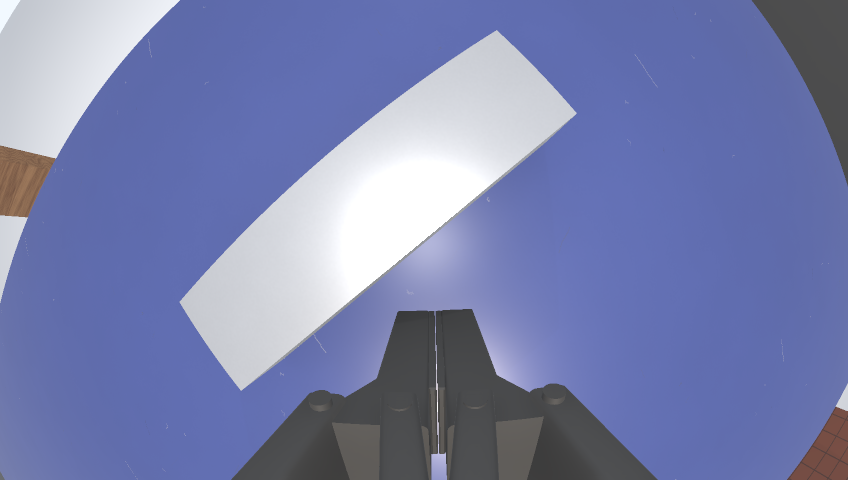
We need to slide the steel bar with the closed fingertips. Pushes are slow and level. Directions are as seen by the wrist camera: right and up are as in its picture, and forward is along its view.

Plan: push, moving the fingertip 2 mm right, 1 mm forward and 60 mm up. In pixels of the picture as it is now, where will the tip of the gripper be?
(441, 142)

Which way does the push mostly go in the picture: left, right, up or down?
up

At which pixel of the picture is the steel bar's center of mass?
(368, 214)

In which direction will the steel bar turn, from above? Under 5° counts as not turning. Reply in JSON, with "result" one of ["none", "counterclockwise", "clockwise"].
{"result": "counterclockwise"}
